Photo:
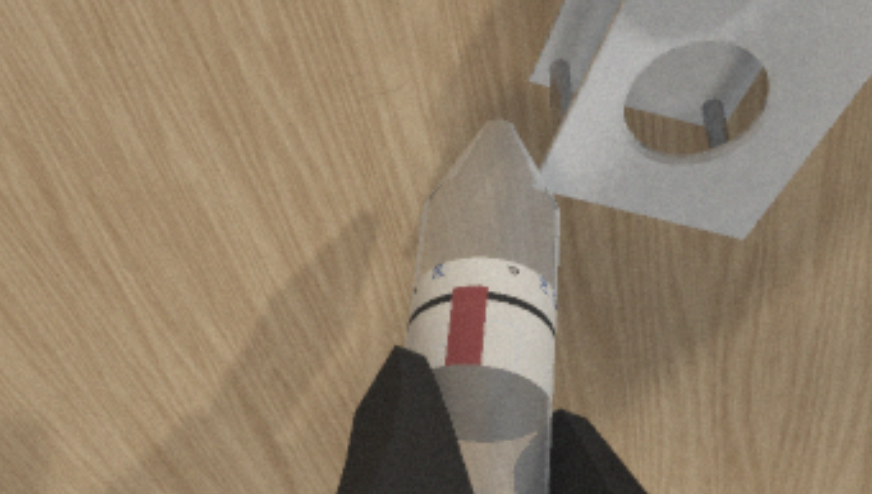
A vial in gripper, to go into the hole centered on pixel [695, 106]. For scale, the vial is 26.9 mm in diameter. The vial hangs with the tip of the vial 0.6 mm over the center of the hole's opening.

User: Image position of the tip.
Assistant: (498, 131)
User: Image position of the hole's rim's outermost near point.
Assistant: (696, 46)
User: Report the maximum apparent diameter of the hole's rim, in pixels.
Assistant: 150 px
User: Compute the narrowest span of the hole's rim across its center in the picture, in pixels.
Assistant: 110 px
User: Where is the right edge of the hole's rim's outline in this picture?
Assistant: (770, 94)
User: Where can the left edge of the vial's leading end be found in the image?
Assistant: (482, 132)
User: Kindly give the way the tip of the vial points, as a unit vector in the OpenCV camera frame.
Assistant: [0.16, -0.86, 0.49]
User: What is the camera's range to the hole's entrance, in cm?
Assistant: 21.7 cm
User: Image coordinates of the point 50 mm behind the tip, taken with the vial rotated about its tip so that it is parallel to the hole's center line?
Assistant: (495, 303)
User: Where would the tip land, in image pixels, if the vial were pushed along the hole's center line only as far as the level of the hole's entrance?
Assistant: (498, 129)
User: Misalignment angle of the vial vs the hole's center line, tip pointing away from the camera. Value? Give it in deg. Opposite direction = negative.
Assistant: -7
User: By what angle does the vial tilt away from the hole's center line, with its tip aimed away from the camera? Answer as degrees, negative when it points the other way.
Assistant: -7
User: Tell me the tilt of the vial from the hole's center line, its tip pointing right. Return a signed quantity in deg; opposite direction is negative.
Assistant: +4
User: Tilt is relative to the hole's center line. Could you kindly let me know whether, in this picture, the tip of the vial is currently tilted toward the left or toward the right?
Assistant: The tip is tilted toward the right.
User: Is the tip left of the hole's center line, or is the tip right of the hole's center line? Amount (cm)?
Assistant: left, 3.9 cm
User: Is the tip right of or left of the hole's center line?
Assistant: left
